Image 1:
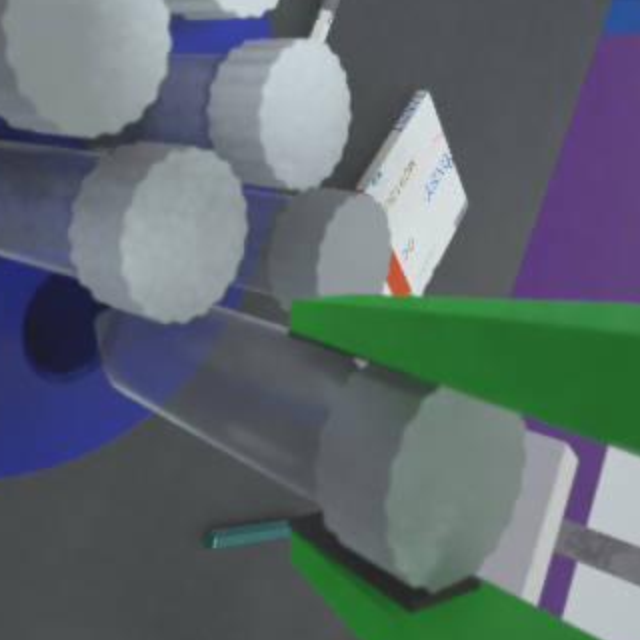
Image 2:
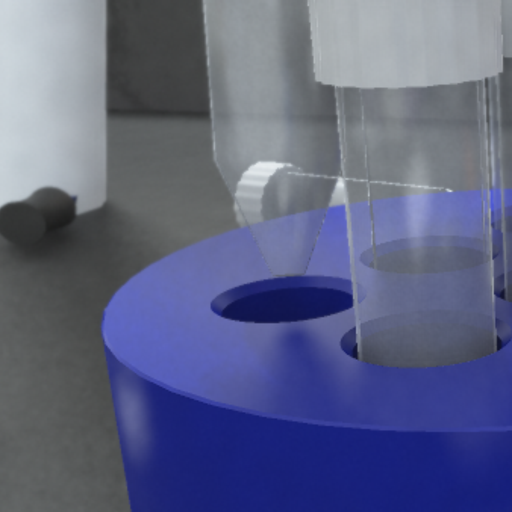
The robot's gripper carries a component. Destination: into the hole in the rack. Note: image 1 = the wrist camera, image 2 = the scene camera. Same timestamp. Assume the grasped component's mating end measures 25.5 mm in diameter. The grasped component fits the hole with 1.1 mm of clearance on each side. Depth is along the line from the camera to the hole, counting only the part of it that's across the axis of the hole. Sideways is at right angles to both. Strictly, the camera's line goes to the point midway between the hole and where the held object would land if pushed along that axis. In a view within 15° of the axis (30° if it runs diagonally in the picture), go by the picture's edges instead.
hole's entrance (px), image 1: (75, 321)
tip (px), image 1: (106, 323)
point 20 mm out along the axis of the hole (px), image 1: (126, 340)
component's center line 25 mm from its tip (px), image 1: (156, 345)
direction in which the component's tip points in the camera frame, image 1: [-0.61, -0.06, 0.79]
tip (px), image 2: (288, 275)
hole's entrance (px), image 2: (289, 297)
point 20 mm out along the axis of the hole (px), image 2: (279, 202)
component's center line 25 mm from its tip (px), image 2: (280, 148)
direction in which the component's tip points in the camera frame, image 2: [0.04, 0.99, 0.14]
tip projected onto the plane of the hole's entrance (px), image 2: (291, 304)
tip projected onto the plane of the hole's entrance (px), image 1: (90, 318)
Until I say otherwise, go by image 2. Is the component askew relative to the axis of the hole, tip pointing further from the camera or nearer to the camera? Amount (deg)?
12° nearer
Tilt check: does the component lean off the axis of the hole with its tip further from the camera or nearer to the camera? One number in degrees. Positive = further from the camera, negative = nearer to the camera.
-12
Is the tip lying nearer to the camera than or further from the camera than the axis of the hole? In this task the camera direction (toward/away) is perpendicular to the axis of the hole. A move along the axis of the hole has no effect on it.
nearer
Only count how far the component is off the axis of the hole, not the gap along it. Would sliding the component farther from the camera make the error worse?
No
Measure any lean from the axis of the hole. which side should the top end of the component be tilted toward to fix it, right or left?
left
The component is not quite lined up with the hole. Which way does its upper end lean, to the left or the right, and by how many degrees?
To the right, 2°
